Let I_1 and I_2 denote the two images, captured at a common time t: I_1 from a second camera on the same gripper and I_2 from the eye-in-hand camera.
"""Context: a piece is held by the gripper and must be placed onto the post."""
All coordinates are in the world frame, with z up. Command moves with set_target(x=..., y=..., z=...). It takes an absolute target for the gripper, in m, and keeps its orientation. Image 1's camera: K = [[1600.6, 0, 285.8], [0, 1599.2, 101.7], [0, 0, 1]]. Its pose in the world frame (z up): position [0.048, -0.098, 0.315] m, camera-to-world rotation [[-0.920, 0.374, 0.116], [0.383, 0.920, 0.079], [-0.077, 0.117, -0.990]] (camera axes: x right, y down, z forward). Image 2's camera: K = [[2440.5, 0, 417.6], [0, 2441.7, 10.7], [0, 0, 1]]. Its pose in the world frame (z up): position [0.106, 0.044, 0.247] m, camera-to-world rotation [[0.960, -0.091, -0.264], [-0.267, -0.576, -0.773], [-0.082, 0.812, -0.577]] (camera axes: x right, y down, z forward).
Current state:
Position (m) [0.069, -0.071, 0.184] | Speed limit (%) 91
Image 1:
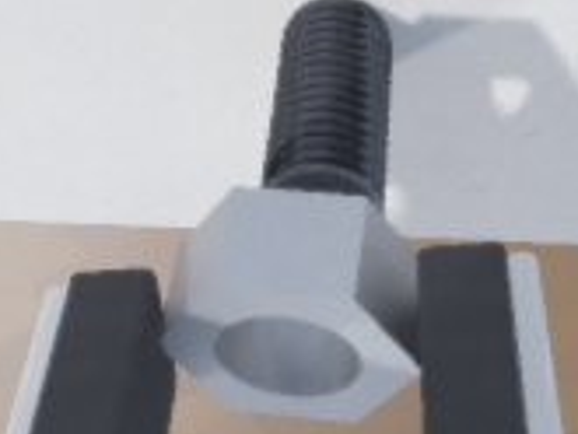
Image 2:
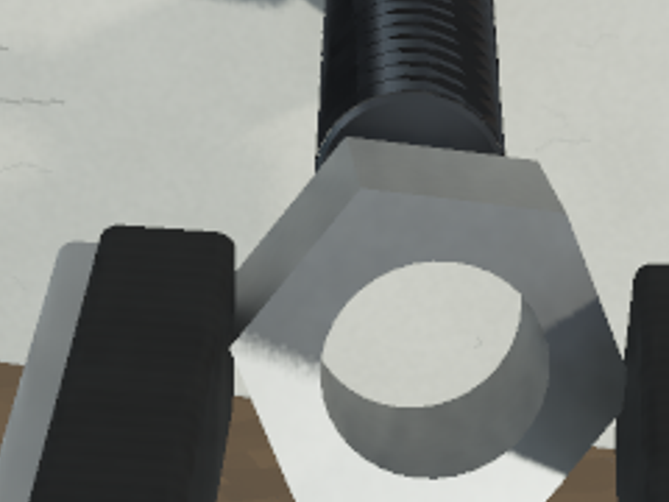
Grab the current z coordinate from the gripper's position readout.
0.184
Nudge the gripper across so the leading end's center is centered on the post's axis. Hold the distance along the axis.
set_target(x=0.069, y=-0.068, z=0.182)
